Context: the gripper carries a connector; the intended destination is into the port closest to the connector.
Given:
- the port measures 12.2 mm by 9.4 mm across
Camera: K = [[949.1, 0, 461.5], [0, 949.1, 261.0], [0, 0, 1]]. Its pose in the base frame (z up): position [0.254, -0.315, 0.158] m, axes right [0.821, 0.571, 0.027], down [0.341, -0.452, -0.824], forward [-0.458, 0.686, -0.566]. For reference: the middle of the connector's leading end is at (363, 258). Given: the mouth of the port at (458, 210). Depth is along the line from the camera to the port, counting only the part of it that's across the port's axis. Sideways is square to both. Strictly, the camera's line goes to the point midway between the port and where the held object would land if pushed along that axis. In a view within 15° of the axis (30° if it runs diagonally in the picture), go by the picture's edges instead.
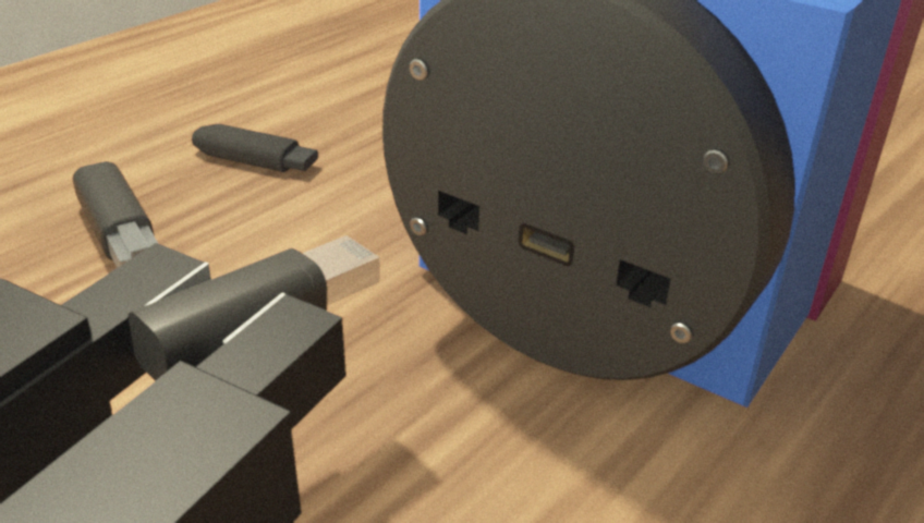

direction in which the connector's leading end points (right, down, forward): [0.72, -0.34, 0.60]
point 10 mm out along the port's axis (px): (433, 228)
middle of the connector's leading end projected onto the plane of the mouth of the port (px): (441, 203)

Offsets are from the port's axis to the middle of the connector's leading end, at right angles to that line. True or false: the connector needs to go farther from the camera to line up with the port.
False

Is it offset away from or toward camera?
Away

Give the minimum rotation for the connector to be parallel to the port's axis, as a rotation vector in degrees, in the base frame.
[2, 0, 12]

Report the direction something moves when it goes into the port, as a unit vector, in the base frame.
[0.00, 1.00, 0.00]

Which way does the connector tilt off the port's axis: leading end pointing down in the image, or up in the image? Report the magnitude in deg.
down, 10°

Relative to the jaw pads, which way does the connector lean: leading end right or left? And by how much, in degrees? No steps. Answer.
right, 16°

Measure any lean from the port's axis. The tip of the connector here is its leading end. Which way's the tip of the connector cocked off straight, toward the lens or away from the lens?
Toward

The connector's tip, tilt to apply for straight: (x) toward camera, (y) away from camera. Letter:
y

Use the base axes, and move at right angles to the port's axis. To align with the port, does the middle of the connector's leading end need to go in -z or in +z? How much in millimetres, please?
0 mm
